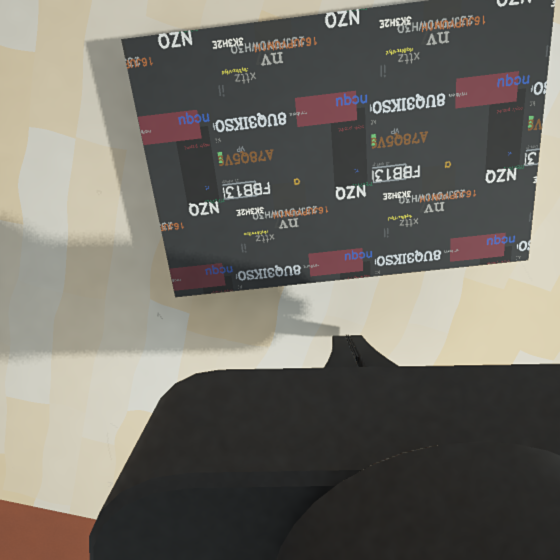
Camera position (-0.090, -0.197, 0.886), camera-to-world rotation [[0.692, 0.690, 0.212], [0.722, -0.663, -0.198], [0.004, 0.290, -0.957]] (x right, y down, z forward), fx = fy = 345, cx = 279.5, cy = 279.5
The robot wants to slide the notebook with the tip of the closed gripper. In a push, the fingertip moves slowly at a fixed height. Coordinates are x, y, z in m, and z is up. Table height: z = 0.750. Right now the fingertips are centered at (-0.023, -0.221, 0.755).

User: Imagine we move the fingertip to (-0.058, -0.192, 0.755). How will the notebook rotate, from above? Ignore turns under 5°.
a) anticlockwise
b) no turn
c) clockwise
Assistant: b

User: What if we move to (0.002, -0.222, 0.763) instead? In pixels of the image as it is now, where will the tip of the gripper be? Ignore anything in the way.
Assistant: (389, 388)

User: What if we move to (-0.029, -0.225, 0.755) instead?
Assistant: (329, 334)

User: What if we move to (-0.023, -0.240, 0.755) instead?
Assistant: (313, 367)

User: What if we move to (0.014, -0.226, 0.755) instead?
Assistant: (392, 399)
